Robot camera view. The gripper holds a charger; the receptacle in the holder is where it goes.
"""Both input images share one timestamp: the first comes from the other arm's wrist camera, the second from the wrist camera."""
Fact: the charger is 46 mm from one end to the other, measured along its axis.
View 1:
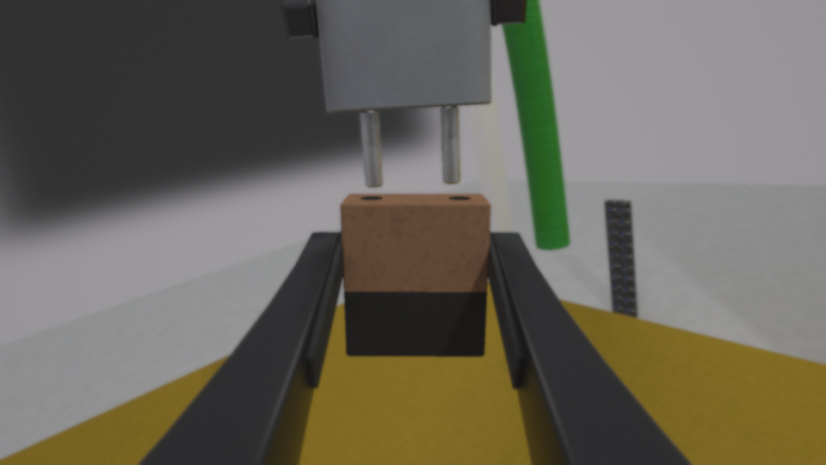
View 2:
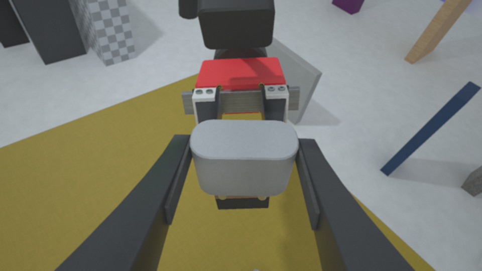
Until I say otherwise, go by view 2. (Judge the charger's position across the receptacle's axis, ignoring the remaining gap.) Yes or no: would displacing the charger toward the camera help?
No
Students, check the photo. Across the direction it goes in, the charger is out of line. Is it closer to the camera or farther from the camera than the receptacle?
Closer
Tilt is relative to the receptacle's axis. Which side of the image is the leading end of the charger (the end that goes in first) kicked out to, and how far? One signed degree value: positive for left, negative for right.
3.0°
